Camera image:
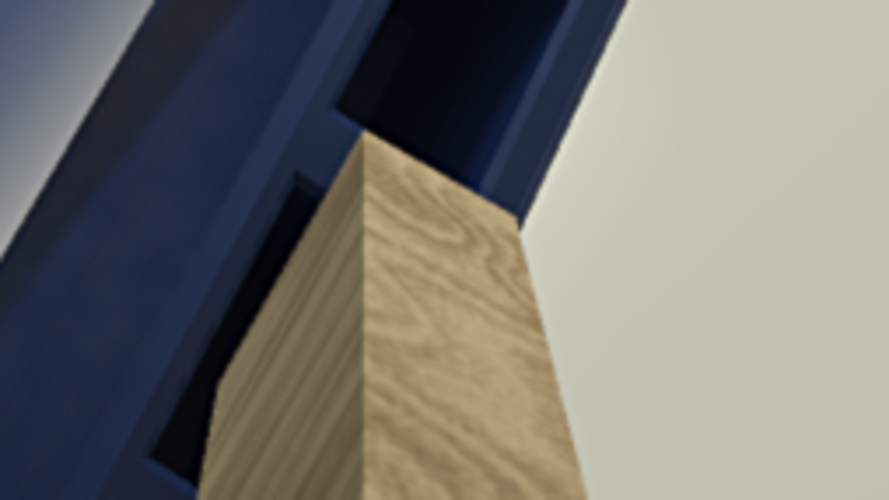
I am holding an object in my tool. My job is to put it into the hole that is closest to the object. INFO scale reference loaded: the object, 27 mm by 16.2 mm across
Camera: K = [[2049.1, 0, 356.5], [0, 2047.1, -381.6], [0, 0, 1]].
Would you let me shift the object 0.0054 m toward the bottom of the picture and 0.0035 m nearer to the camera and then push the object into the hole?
No. Swing the object's back end 19 deg toward the top of the picture and 24 deg further from the camera, pivoting on its leading end. Turn it 4 deg clockwise, as seen from its back end. Then make that move, and push it straight in.
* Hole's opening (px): (301, 364)
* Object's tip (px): (367, 300)
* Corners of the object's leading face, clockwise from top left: (363, 130), (515, 217), (370, 470), (219, 383)
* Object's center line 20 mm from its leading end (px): (367, 379)
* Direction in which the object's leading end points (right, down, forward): [0.00, 0.00, 1.00]
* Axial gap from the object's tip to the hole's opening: 0.0082 m
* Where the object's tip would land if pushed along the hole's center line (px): (334, 303)
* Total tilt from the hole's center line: 30 deg
